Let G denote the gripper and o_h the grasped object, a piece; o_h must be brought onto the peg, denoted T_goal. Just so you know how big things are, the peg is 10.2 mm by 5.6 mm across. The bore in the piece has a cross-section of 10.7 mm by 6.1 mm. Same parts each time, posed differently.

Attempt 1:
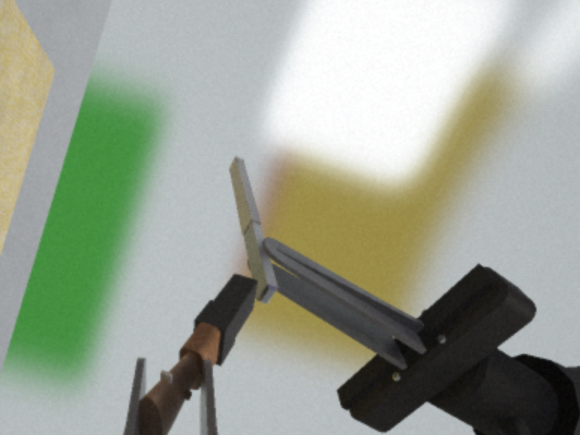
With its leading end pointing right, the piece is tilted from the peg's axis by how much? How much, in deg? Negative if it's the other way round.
24

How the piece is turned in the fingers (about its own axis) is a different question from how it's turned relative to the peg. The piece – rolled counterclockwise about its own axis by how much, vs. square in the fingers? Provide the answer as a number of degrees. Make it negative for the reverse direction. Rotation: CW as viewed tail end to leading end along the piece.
0

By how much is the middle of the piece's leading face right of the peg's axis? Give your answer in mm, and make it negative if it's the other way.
-9.9
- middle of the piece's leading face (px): (243, 291)
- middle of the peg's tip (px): (267, 296)
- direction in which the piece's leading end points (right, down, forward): [0.39, -0.44, 0.81]

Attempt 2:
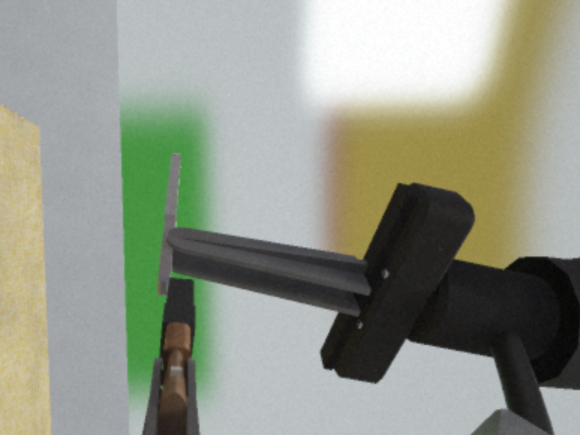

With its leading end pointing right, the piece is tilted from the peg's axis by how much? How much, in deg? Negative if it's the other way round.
1

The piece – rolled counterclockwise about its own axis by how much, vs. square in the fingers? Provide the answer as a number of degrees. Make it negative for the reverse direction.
-2

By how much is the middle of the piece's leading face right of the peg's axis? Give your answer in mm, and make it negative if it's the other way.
7.7
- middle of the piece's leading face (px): (180, 293)
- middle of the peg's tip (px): (163, 288)
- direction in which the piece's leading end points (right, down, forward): [-0.04, -0.41, 0.91]

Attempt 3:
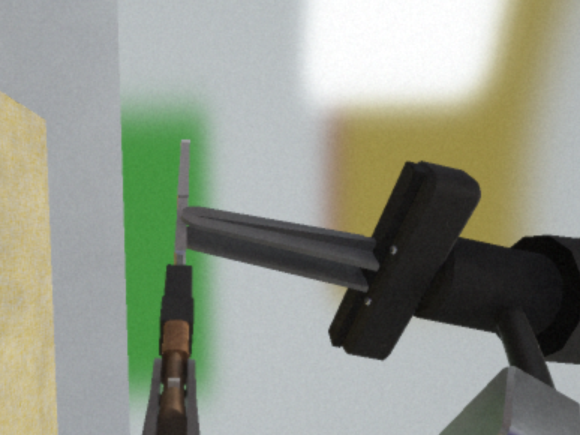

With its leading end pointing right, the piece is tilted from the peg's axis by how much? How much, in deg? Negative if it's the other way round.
0

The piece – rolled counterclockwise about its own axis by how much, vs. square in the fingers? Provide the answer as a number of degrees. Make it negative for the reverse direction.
0

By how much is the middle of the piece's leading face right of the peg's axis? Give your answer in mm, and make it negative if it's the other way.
0.0
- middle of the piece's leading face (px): (178, 279)
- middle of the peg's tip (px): (179, 261)
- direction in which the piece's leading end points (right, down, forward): [-0.05, -0.53, 0.84]

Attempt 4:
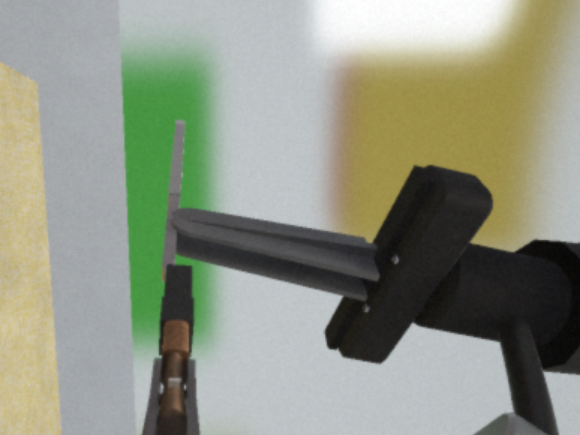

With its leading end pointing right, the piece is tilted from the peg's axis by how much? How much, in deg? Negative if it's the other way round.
0

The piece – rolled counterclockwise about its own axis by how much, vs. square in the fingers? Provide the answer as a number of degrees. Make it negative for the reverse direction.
0

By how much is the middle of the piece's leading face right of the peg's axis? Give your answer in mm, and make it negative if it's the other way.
5.0
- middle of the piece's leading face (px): (178, 279)
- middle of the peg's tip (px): (167, 275)
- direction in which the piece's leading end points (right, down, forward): [-0.05, -0.53, 0.84]

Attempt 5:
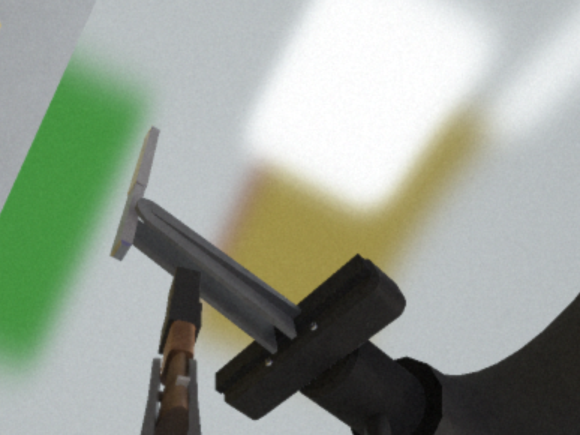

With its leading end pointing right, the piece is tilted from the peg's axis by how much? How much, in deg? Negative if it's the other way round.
2

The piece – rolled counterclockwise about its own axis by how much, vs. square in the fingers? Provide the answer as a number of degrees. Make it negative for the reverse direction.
-12

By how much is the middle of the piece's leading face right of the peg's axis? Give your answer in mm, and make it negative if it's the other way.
29.2
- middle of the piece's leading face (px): (184, 283)
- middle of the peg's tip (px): (120, 251)
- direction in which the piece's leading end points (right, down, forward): [-0.01, -0.50, 0.86]

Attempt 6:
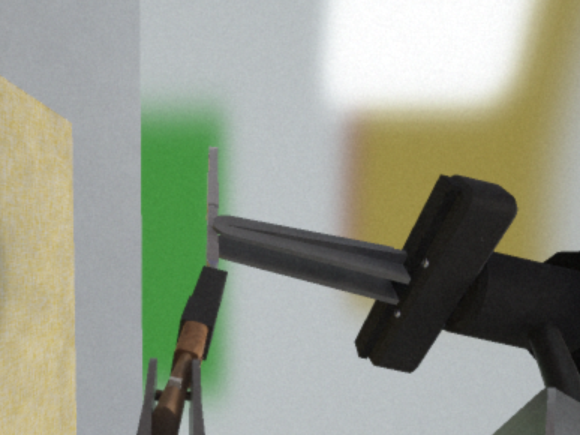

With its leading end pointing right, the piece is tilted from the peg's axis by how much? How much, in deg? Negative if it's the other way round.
10

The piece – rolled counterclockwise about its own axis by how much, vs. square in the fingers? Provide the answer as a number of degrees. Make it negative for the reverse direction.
-5

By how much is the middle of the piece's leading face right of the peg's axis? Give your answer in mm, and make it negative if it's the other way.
0.4
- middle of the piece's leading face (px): (212, 282)
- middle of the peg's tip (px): (211, 270)
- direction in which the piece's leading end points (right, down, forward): [0.18, -0.51, 0.84]

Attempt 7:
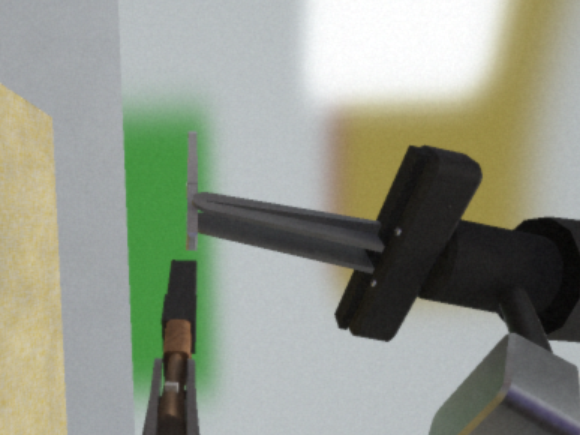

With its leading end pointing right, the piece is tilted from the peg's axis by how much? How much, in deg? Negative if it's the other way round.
2

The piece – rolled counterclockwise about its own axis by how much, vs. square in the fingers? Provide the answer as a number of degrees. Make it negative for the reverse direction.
3

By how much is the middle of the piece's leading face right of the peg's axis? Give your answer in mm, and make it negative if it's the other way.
-3.2
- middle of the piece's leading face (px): (184, 274)
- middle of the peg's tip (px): (191, 243)
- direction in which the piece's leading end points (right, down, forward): [-0.01, -0.58, 0.82]
